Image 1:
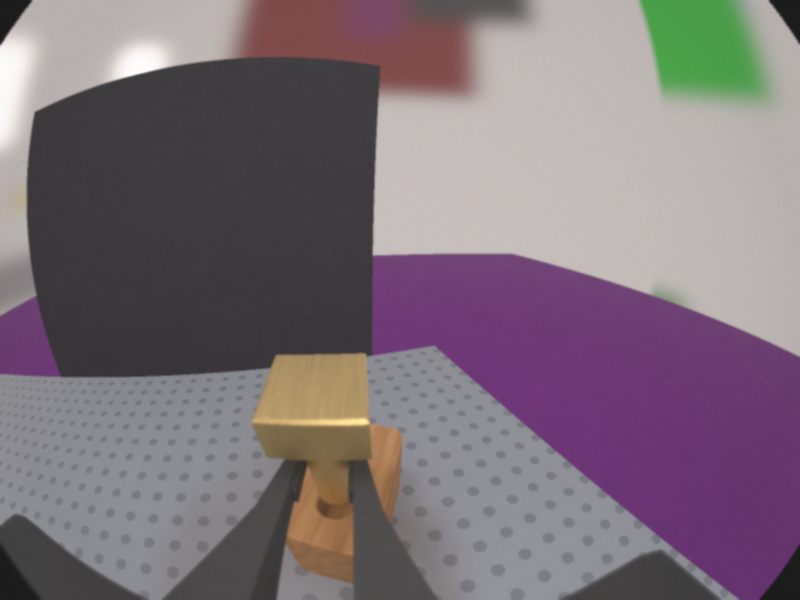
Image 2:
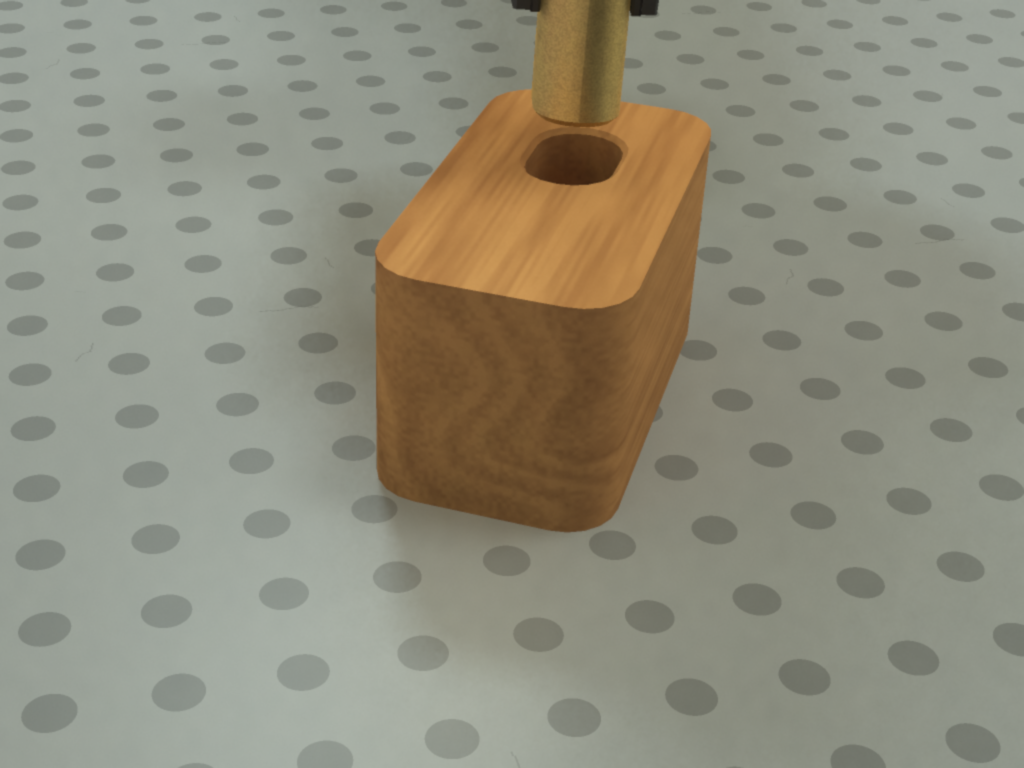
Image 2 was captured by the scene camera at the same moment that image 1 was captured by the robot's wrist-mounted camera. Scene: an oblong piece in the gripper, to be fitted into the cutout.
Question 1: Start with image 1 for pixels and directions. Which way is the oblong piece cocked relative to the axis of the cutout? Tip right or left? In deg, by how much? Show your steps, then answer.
Tip at [336, 483]
50 mm back along its center line: [318, 406]
If it were straight, that would be at [324, 396]
The difference has a component of 6.7 px left
At about 2.95 px/mm, that's 6.7 / 2.95 = 2.3 mm
Its back end leans asin(2.3 / 50) = 3° that way, so its tip points right
Final answer: Right, 3°

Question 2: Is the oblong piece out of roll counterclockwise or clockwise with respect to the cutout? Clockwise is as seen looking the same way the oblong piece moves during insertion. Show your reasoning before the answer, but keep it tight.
Across its tip, its midline runs from [321, 483] to [352, 482]
Matched to the cutout, that would run from [322, 479] to [351, 486]
So it's rolled about 17° counterclockwise
Final answer: Counterclockwise

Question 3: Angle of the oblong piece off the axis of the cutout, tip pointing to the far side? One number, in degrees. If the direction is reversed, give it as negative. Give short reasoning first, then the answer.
Tip at [336, 483]
50 mm back along its center line: [318, 406]
If it were straight, that would be at [324, 396]
The difference has a component of 9.1 px to the near side
At about 1.78 px/mm, that's 9.1 / 1.78 = 5.1 mm
Its back end leans asin(5.1 / 50) = 6° that way, so its tip points to the far side
Final answer: 6

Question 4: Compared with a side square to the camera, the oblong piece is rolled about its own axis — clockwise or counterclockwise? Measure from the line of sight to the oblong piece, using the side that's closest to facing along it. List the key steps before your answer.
Across its tip, its midline runs from [321, 483] to [352, 482]
Square to the camera, that would run from [321, 486] to [351, 480]
So it's rolled about 13° clockwise
Final answer: Clockwise
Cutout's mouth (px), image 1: [337, 496]
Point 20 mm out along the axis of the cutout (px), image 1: [332, 471]
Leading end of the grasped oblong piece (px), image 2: [574, 109]
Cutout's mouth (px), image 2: [574, 155]
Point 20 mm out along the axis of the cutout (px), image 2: [581, 55]
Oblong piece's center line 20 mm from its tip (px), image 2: [583, 2]
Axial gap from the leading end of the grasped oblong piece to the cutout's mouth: 9.8 mm
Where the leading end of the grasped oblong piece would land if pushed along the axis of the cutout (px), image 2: [571, 157]
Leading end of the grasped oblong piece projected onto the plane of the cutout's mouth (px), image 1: [338, 494]
